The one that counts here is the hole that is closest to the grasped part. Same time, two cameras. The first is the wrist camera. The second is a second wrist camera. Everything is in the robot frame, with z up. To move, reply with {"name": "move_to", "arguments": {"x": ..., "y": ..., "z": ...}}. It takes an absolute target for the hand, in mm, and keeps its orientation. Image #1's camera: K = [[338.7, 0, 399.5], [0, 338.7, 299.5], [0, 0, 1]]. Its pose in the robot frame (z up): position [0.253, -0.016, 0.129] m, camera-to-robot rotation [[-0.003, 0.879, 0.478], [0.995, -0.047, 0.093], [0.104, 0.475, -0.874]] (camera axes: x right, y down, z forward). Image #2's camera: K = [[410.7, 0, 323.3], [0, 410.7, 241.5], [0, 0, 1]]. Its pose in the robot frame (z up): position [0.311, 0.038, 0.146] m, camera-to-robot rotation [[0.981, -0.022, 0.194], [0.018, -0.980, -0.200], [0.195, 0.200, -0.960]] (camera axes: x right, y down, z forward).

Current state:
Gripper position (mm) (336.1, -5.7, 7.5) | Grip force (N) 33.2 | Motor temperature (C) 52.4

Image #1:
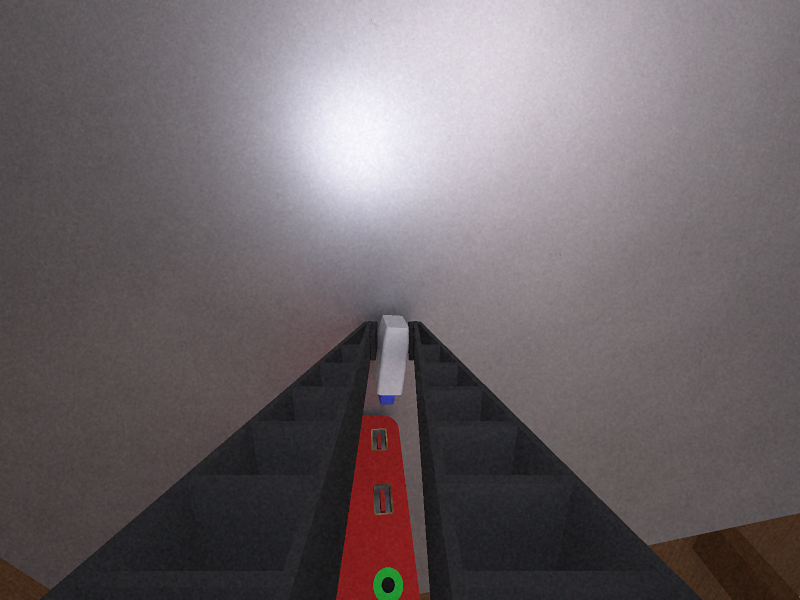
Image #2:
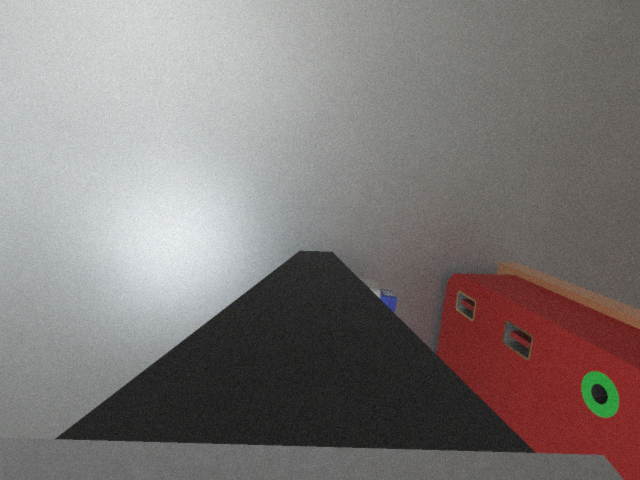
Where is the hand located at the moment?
(336.1, -5.7, 7.5)

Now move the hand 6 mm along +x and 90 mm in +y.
{"name": "move_to", "arguments": {"x": 342.1, "y": 84.3, "z": 7.5}}

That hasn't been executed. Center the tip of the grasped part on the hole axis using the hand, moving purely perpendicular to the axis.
{"name": "move_to", "arguments": {"x": 336.0, "y": -7.1, "z": 5.7}}
